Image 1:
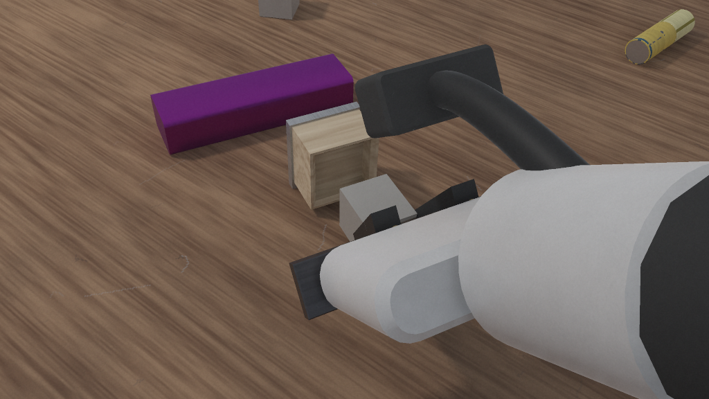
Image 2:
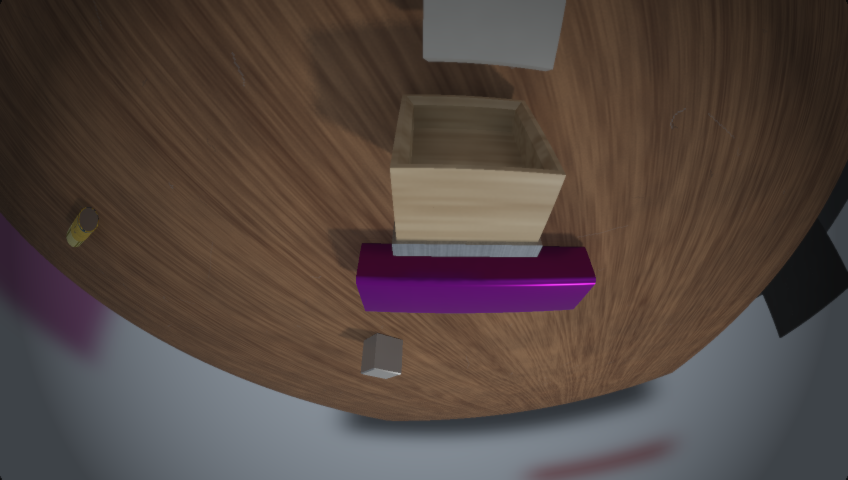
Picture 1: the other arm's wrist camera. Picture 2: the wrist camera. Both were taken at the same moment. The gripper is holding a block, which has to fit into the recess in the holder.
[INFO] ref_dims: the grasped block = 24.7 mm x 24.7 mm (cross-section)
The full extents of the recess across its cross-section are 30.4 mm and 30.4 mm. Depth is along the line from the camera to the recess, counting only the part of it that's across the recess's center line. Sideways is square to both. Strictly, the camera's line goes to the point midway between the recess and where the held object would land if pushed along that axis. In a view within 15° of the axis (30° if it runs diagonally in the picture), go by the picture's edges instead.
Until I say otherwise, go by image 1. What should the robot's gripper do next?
It's lined up and straight, so push it straight in.
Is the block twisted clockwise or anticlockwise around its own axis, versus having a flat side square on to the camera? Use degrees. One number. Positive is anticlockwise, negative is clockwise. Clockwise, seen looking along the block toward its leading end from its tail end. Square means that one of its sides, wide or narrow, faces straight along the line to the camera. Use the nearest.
-26
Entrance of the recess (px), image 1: (344, 172)
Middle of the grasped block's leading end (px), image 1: (361, 198)
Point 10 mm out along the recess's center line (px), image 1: (353, 185)
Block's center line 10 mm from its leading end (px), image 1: (371, 211)
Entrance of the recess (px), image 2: (472, 124)
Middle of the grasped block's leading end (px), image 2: (479, 49)
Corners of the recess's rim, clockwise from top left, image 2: (413, 98), (516, 104), (547, 164), (407, 158)
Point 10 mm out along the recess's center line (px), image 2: (476, 88)
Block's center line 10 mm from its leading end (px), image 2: (483, 6)
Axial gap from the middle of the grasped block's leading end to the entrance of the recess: 19.5 mm
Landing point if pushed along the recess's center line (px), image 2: (472, 123)
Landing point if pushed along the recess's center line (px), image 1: (344, 174)
